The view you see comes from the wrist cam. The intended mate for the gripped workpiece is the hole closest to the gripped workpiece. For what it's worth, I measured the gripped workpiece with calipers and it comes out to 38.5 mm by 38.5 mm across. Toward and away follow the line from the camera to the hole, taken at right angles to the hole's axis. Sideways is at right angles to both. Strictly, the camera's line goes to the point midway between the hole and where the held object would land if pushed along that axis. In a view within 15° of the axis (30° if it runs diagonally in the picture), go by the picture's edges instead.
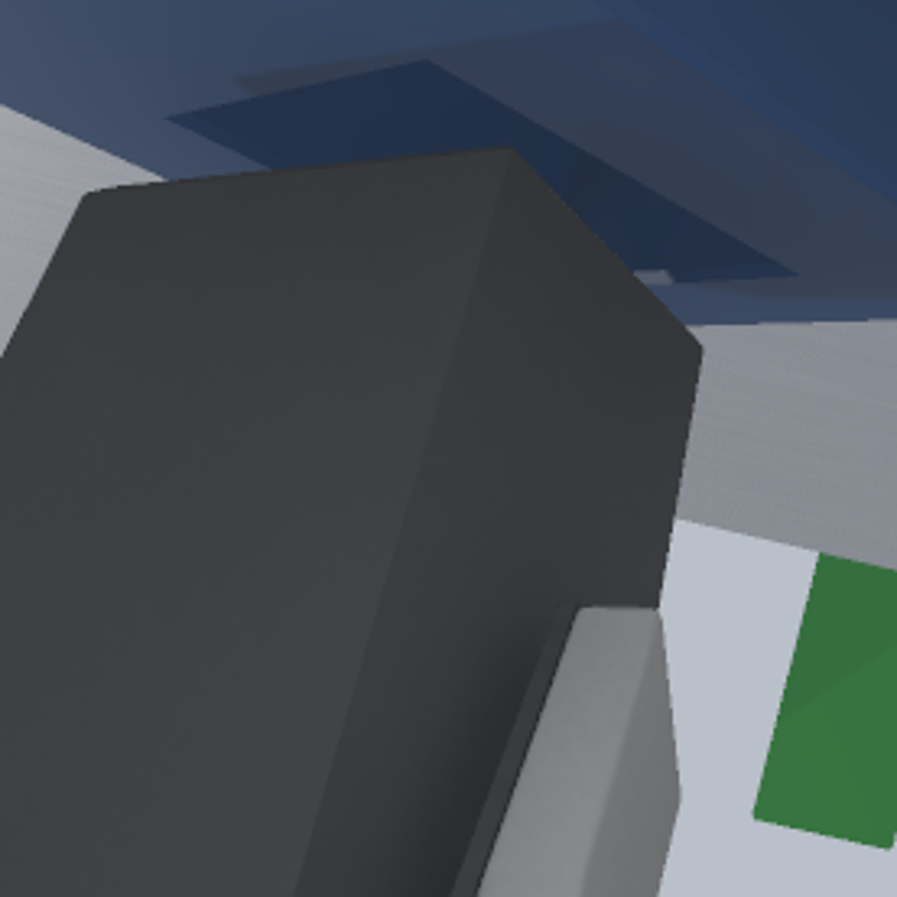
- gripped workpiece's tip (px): [425, 265]
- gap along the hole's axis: 6 mm
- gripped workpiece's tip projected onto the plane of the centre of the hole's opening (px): [453, 201]
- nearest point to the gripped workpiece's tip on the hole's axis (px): [458, 262]

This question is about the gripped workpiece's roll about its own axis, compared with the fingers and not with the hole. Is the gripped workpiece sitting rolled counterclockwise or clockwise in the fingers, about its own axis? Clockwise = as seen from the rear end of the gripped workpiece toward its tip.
counterclockwise

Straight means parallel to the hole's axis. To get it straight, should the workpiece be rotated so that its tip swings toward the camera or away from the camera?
Toward the camera

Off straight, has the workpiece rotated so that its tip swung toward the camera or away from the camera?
Away from the camera

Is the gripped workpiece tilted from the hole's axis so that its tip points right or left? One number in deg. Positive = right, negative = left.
-6

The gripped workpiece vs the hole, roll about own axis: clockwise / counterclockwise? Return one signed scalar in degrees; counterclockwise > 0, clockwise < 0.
-22

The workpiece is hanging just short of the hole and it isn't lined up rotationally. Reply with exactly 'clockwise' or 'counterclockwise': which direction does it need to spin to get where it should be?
counterclockwise

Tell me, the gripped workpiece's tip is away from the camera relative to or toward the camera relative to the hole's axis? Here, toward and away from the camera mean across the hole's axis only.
away

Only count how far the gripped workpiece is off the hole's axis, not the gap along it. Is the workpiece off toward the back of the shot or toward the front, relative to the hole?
Toward the back
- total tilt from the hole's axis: 12 degrees
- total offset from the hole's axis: 5 mm
